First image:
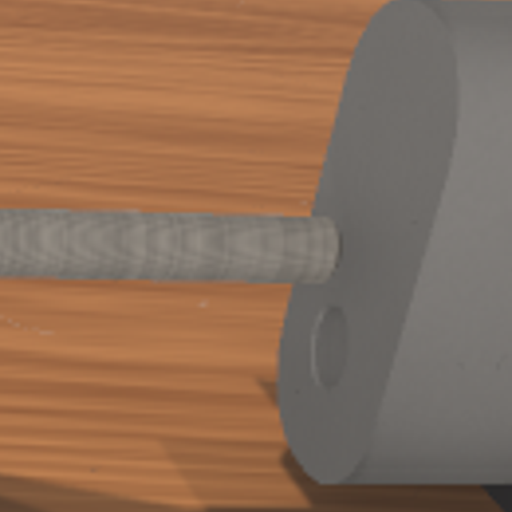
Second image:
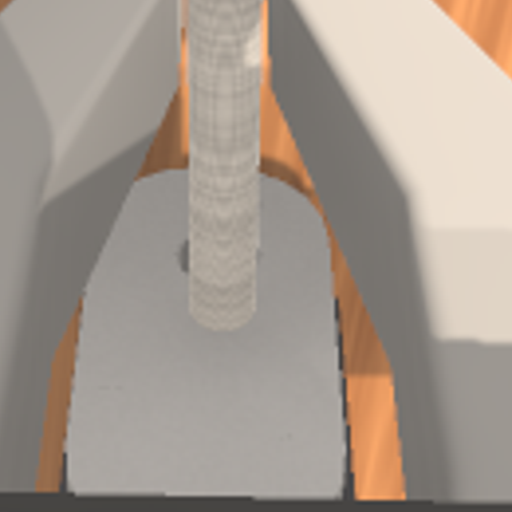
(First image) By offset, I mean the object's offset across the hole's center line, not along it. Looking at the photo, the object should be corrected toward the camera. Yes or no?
No
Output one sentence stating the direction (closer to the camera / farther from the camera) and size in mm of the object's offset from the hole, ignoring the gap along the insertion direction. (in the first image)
The object is 4 mm closer to the camera.
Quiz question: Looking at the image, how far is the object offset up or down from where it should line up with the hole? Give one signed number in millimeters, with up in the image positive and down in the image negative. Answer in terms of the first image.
+9 mm
